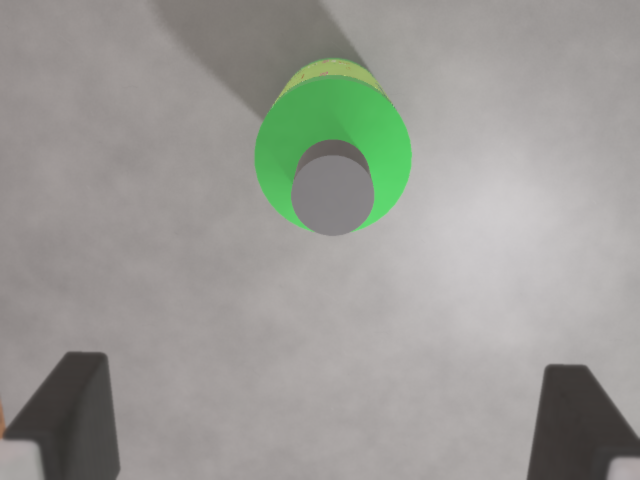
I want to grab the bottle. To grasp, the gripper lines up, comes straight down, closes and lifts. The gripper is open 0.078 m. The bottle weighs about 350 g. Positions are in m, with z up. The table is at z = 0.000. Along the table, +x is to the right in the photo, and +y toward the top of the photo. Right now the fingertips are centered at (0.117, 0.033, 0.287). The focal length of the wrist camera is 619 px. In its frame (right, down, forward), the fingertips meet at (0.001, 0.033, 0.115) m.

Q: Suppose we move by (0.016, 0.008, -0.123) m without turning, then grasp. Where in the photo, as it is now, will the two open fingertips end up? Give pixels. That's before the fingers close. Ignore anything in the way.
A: (267, 194) and (480, 198)

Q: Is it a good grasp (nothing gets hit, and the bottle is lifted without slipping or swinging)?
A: Yes

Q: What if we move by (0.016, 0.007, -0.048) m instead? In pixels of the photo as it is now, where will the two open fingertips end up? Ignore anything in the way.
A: (237, 278) and (545, 286)

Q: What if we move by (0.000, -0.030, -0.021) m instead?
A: (159, 467) and (491, 476)

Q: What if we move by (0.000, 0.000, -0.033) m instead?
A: (161, 329) and (491, 338)

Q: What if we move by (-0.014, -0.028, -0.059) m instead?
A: (145, 370) and (412, 377)
